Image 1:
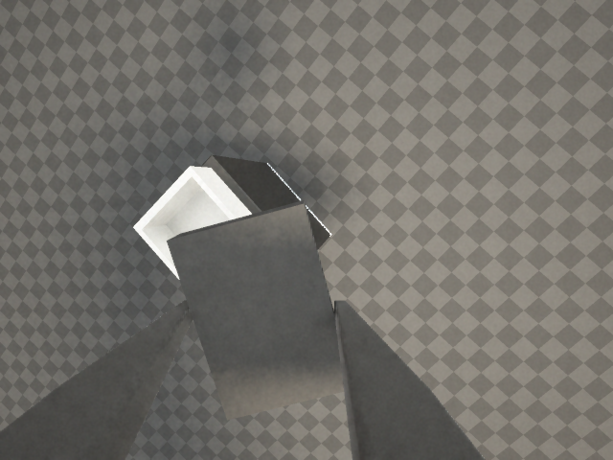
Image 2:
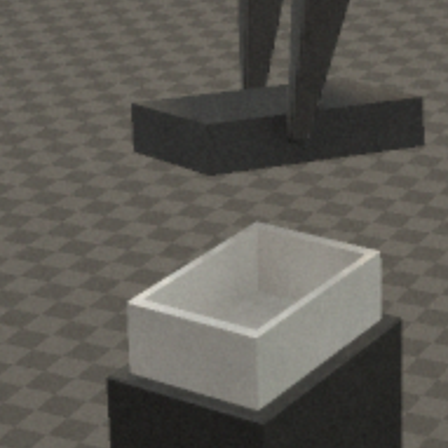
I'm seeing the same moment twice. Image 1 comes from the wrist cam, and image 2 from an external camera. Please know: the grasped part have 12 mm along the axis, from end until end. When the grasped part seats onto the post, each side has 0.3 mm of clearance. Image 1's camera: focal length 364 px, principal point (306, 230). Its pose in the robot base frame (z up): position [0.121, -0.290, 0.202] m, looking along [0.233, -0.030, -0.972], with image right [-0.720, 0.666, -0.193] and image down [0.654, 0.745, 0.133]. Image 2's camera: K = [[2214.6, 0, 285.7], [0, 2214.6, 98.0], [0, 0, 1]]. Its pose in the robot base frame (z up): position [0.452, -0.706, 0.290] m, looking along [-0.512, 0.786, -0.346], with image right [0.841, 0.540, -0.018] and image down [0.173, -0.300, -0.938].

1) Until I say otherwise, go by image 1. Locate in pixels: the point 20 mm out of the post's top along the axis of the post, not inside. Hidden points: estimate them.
(178, 259)

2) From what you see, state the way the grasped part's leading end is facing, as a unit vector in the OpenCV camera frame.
[0.00, -0.16, 0.99]

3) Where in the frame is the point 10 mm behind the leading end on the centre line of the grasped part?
(264, 314)

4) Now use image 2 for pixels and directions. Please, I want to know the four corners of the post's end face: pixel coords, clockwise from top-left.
(126, 302), (256, 221), (380, 251), (256, 338)

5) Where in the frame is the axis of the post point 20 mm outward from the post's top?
(254, 197)

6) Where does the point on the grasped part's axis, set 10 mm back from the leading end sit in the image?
(276, 108)

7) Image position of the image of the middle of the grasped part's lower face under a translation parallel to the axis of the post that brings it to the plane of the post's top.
(279, 219)

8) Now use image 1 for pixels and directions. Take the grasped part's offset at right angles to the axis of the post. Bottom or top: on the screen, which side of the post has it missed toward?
bottom

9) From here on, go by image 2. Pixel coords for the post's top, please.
(256, 276)

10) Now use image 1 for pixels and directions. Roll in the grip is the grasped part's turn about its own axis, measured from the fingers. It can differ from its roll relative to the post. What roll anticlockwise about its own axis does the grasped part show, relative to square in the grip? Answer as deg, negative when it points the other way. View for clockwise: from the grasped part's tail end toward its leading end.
15

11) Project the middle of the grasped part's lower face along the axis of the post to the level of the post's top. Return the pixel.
(282, 286)

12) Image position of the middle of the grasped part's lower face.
(267, 302)

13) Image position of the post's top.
(205, 248)

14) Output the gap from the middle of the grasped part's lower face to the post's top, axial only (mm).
19 mm

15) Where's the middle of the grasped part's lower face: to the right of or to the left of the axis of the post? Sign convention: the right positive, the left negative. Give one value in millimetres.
31

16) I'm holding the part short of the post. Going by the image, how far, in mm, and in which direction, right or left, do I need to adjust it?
31 mm, left

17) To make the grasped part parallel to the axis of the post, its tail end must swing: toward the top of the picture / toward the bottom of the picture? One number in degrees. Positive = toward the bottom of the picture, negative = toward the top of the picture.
-2

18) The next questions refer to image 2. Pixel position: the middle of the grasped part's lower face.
(277, 149)

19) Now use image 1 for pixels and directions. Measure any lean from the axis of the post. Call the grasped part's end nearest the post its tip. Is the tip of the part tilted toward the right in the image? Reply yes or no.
no

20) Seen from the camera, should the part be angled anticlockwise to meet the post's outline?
Yes

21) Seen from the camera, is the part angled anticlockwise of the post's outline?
No

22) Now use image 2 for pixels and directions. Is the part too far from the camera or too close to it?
Too far from the camera, by 33 mm.

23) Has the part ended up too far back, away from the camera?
Yes
